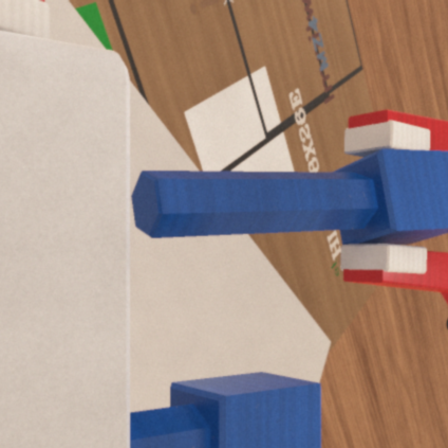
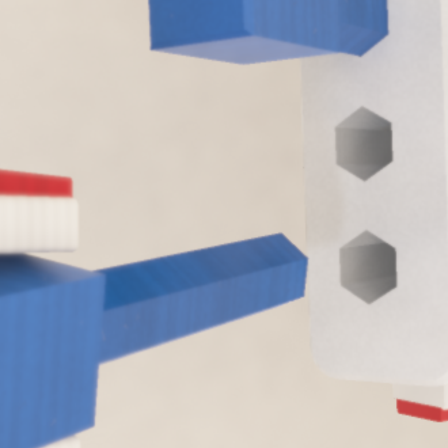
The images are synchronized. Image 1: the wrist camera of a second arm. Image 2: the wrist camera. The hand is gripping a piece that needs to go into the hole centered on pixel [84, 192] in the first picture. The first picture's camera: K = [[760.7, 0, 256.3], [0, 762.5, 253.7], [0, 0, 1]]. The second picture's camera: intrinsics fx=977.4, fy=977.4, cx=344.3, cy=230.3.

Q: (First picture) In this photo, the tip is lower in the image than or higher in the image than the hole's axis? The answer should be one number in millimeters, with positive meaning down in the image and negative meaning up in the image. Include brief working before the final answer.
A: Tip at (144, 204), hole at (84, 192)
Gap along the axis ≈ 17.2 mm
Pushed straight in, it lands at (64, 200)
Its miss has a component of 8.5 px down in the image
Scale that way ≈ 5.38 px/mm
Offset = 8.5 / 5.38 = 1.6 mm
Answer: 1.6
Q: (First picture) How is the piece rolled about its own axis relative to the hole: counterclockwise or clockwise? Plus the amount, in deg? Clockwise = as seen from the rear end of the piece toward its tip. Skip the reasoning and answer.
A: 11° clockwise
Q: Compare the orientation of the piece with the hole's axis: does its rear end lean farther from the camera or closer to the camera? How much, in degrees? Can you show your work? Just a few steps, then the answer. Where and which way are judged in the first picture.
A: Tip at (144, 204)
50 mm back along its center line: (332, 200)
If it were straight, that would be at (325, 212)
The difference has a component of 7.0 px closer to the camera
At about 2.79 px/mm, that's 7.0 / 2.79 = 2.5 mm
Its rear end leans asin(2.5 / 50) = 3° that way, so its tip points farther from the camera
Answer: 3° closer
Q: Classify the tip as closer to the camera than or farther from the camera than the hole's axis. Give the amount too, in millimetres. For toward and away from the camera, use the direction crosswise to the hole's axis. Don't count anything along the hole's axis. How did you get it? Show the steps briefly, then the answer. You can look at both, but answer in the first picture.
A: The first picture: tip at (144, 204), hole at (84, 192)
The second picture: tip at (279, 270), hole at (367, 267)
Let g be the gap along the axis, d the offset away from the first picture's camera, and s the offset downward in the first picture
s ≈ 1.6 mm
In the first picture it looks 12.0 mm out along the axis: 0.91 g - 0.41 d = 12.0
In the second picture it looks 16.2 mm out along the axis: 0.5 g + 0.86 d - 0.06 s = 16.2
Solving: g = 17.2 mm, d = 8.9 mm
Answer: 8.9 mm farther
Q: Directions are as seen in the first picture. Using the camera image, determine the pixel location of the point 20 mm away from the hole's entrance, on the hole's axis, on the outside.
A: (179, 198)
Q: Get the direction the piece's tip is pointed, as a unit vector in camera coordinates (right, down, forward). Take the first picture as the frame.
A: [-0.83, 0.05, -0.56]
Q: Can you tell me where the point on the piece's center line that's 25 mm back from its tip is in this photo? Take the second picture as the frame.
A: (198, 291)
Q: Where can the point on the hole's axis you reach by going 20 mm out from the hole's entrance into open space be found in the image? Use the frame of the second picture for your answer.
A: (311, 276)
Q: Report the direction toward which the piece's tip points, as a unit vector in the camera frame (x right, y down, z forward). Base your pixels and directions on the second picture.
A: [0.47, -0.10, 0.88]
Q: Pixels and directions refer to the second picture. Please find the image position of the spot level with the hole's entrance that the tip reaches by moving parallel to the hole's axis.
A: (328, 262)
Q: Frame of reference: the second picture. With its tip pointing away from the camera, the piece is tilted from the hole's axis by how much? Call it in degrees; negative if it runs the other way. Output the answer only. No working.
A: 3
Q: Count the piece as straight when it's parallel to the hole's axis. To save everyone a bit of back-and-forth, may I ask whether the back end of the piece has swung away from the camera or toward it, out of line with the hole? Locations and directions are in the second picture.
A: Toward
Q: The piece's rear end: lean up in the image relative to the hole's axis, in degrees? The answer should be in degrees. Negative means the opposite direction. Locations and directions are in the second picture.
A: -4
